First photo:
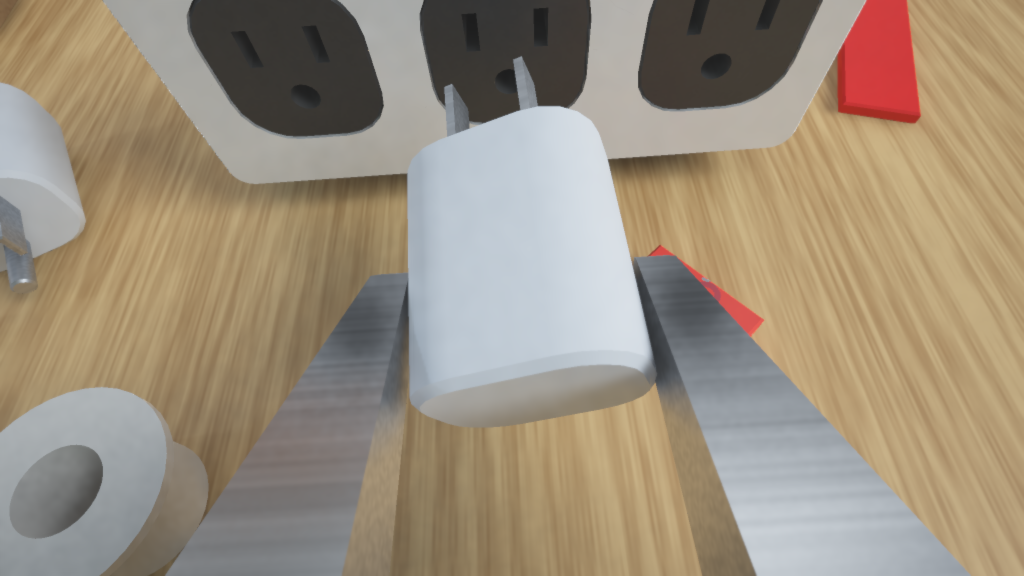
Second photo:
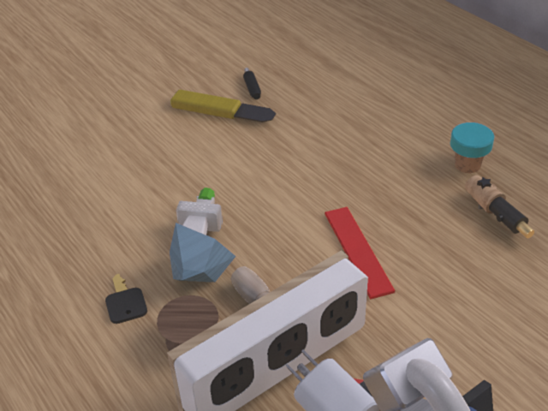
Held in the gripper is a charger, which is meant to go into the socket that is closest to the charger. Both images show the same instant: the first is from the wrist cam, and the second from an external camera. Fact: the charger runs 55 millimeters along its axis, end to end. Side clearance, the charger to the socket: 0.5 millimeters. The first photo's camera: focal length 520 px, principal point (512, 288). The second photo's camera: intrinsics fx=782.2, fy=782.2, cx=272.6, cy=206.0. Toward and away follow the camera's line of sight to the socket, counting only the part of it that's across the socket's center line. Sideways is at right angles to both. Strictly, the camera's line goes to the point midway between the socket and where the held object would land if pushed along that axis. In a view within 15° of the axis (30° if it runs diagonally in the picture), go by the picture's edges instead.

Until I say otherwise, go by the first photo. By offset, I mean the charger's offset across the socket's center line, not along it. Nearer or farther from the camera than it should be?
farther

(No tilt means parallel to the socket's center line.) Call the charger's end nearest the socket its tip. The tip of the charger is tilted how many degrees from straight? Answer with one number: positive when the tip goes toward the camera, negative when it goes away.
+3.9°

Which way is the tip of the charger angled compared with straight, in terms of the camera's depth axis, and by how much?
Toward the camera, 3.9°

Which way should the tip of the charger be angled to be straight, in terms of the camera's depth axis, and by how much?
Away from the camera, 3.9°

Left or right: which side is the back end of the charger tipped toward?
Right

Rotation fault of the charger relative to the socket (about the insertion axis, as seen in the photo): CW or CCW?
CCW

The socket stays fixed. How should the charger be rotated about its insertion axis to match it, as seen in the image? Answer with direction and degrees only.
clockwise 18.5 degrees

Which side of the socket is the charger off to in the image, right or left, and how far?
Left, 1.9 mm

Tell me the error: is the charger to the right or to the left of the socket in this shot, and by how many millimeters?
To the left, 1.9 millimeters

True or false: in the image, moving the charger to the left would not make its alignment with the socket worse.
False
